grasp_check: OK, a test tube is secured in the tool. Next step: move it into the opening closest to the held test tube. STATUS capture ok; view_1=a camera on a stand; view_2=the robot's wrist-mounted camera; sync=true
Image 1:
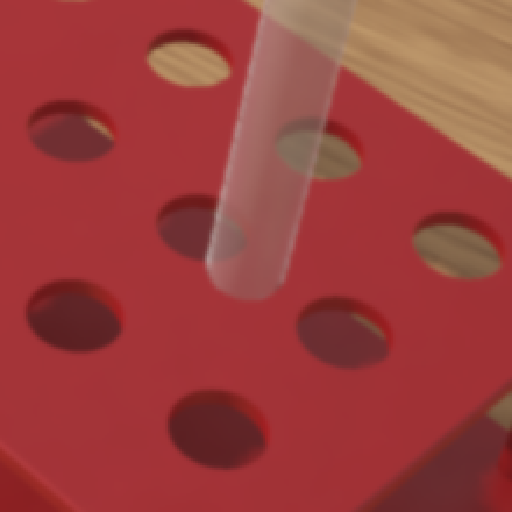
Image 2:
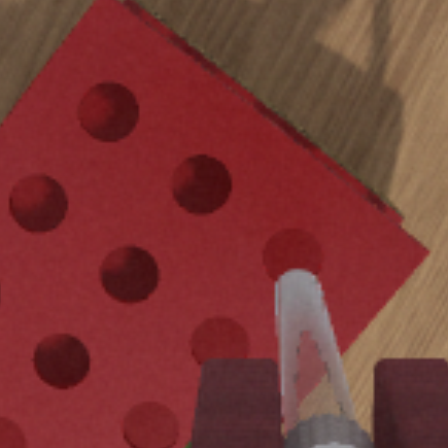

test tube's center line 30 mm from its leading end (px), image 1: [291, 78]
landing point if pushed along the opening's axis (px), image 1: [209, 427]
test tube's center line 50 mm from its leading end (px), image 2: [310, 364]
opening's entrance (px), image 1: [218, 428]
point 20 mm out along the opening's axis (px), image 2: [296, 277]
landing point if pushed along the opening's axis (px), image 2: [292, 263]
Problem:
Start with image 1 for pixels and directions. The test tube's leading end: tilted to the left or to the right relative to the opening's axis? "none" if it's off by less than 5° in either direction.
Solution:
none
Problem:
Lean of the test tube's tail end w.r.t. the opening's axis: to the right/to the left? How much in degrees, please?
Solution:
right, 0.5°
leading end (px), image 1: [244, 274]
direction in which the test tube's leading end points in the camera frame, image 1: [-0.11, 0.72, 0.69]
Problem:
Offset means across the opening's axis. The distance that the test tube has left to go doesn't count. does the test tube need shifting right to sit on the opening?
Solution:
yes
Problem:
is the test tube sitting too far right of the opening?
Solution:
no
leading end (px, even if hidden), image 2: [297, 291]
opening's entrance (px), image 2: [292, 257]
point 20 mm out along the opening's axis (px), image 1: [244, 319]
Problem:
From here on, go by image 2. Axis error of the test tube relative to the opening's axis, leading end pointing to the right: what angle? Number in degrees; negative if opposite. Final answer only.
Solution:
0.0
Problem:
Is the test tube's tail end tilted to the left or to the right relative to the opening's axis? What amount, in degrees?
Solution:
0.0°
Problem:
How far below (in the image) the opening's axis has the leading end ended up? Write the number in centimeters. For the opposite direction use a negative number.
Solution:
+0.1
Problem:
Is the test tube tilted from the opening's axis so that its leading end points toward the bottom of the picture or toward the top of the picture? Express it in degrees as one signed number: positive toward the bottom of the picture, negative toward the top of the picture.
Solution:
+0.5
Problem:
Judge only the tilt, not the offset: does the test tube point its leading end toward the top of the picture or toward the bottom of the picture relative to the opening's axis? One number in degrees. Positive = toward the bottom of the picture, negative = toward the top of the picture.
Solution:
+0.5
